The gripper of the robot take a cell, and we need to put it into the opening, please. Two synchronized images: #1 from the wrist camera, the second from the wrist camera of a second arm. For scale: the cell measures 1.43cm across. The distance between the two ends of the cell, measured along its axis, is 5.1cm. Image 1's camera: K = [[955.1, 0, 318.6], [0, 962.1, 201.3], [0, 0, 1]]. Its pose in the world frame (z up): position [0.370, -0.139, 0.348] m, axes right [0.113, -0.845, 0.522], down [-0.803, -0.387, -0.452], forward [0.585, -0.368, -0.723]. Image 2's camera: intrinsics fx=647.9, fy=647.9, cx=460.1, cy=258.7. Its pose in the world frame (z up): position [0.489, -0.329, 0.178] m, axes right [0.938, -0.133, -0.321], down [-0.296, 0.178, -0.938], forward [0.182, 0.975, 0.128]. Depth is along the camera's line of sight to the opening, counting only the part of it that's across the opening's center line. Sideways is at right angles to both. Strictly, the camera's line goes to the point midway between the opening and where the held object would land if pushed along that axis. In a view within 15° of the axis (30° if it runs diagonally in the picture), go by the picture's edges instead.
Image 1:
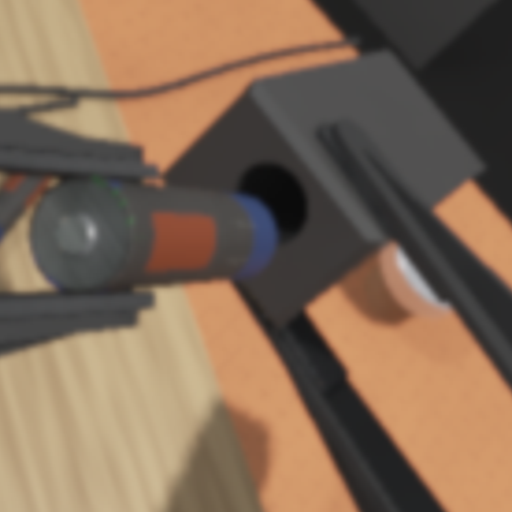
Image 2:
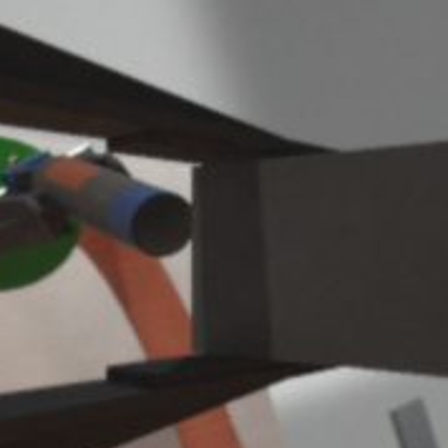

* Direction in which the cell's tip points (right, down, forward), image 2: [0.78, 0.25, -0.57]
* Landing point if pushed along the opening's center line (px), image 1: [300, 205]
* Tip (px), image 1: [236, 237]
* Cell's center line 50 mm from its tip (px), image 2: [62, 182]
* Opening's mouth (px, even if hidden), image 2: [268, 248]
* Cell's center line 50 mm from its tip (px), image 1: [78, 234]
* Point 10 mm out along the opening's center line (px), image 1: [246, 215]
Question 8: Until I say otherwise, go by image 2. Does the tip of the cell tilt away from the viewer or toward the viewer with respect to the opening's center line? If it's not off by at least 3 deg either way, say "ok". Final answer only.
Toward
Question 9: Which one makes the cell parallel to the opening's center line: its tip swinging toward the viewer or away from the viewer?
Away
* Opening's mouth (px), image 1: [270, 204]
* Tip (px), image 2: [165, 225]
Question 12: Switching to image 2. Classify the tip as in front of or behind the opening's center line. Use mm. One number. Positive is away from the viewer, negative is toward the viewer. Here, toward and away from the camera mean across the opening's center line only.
-3.8
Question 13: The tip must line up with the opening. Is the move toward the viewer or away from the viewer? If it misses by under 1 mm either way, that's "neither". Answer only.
Away
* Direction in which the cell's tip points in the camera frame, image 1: [0.29, 0.04, 0.96]
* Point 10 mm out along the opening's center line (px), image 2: [232, 248]
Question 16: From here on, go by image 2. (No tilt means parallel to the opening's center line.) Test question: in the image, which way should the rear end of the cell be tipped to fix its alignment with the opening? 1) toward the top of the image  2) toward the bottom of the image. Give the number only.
2
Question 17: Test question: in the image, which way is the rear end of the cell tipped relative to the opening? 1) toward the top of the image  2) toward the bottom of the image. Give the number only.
1
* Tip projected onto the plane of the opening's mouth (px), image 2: [252, 222]
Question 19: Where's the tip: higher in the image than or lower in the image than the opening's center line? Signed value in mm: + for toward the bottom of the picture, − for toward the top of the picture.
-5.2
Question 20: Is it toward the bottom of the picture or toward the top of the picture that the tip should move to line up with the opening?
Down
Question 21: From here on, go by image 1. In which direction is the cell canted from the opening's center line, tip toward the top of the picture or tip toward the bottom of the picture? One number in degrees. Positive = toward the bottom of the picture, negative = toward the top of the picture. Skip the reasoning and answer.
10
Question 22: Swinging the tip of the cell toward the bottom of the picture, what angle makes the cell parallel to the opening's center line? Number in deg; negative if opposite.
-10
